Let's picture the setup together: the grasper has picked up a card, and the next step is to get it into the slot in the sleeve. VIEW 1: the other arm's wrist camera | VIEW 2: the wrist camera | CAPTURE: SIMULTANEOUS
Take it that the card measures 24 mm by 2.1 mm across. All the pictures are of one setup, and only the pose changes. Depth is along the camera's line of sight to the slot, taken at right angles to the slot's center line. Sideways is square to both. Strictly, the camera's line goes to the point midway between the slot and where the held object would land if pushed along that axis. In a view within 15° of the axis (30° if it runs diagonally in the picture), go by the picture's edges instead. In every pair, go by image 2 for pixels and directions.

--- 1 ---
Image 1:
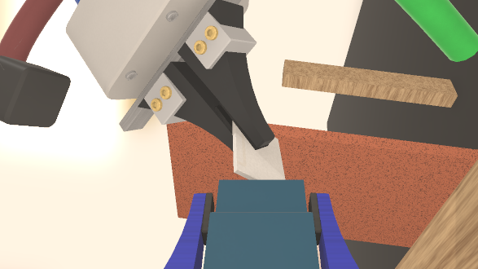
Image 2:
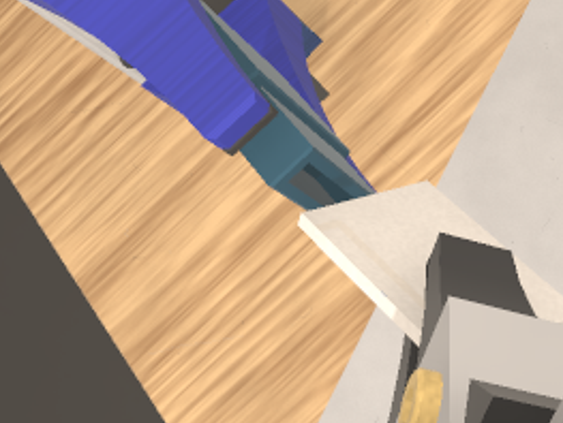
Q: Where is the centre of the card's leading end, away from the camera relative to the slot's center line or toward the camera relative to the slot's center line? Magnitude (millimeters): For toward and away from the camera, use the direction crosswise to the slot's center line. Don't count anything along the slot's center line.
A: 0 mm
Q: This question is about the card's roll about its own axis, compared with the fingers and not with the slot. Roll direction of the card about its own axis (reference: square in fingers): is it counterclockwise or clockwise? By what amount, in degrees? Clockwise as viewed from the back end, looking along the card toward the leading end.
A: 0 deg
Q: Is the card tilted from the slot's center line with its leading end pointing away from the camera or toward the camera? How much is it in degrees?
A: Away, 5 deg
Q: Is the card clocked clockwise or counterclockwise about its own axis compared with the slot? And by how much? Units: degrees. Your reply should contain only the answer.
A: Counterclockwise, 39 deg
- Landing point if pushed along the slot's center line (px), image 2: [353, 186]
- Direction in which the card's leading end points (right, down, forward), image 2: [-0.68, -0.55, 0.48]

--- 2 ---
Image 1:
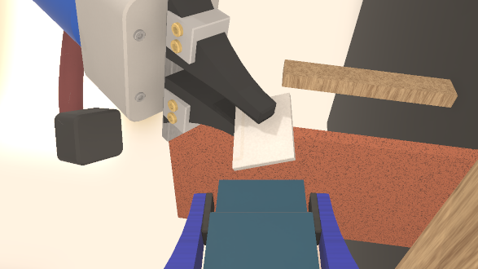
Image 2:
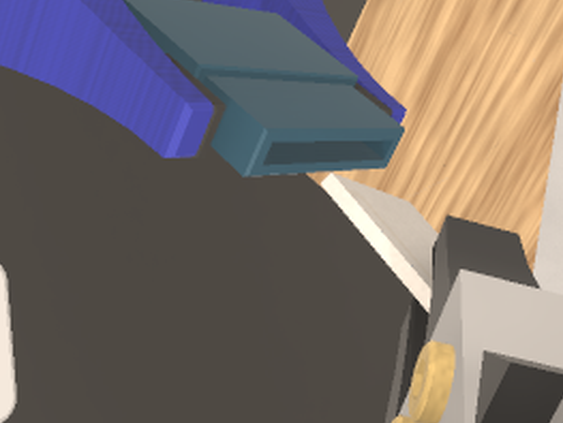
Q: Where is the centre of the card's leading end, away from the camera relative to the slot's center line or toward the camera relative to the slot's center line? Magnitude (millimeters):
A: Away, 1 mm
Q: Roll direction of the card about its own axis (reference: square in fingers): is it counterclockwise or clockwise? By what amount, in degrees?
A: Clockwise, 29 deg
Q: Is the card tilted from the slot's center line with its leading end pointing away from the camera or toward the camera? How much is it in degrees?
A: Toward, 4 deg
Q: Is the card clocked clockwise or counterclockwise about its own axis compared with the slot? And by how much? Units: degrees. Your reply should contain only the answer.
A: Clockwise, 18 deg
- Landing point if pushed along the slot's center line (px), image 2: [332, 161]
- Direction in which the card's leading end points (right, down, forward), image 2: [-0.64, -0.67, 0.39]

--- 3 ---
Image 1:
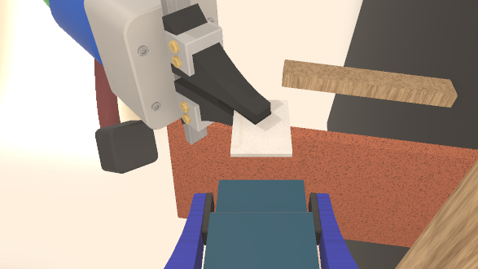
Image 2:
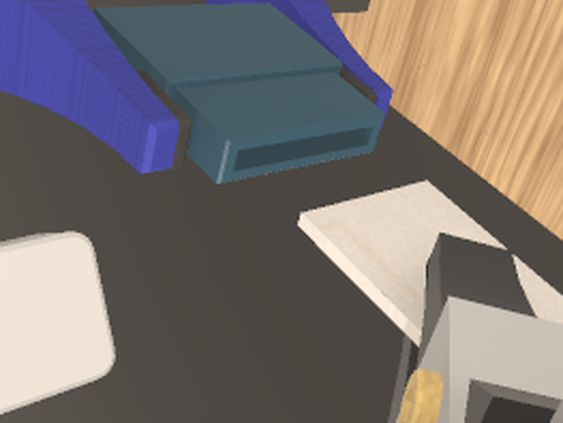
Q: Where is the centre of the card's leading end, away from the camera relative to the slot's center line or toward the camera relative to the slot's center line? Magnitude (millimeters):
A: 0 mm
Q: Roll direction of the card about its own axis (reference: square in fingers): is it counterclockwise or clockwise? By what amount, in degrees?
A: 0 deg
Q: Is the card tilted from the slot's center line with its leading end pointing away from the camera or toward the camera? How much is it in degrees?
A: 0 deg
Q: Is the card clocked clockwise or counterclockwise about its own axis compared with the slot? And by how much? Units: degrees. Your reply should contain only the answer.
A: 0 deg
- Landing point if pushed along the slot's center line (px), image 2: [308, 147]
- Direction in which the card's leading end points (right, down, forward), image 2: [-0.68, -0.55, 0.48]

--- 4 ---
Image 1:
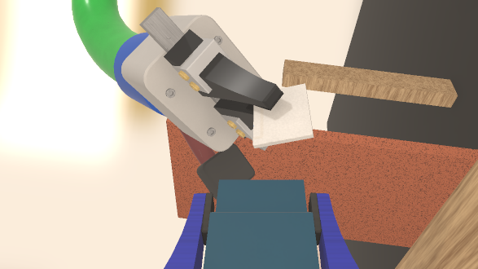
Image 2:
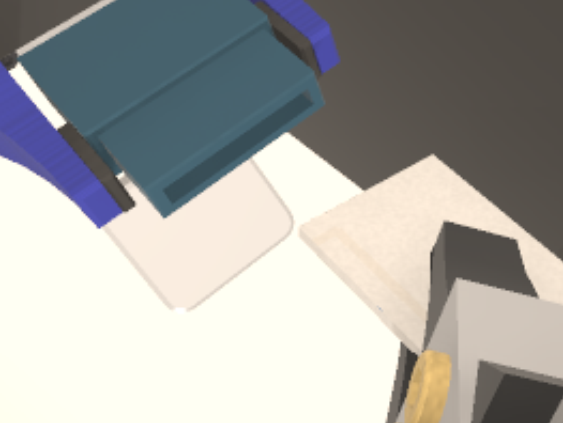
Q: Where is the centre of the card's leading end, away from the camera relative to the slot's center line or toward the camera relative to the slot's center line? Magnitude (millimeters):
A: Away, 5 mm
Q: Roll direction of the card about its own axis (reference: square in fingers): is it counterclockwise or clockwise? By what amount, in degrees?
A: Counterclockwise, 18 deg
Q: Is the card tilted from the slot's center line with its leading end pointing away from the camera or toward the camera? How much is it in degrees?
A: 0 deg
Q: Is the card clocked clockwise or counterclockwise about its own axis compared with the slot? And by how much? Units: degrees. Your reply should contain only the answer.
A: Clockwise, 15 deg
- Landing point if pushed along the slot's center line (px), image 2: [293, 124]
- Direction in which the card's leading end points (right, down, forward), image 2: [-0.68, -0.55, 0.48]
